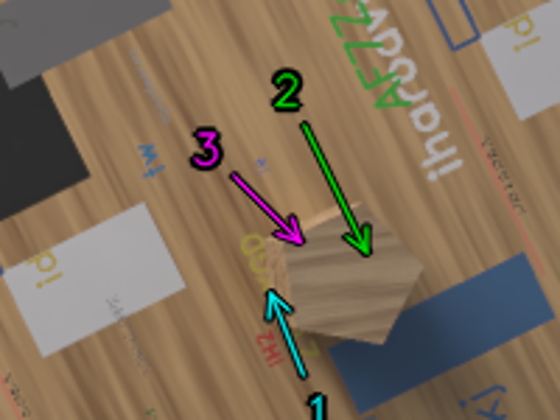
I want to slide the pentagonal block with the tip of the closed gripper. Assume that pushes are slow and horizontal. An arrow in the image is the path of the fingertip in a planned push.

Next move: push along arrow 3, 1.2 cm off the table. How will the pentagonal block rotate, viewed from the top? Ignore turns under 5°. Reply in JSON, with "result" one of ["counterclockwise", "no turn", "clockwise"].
{"result": "no turn"}
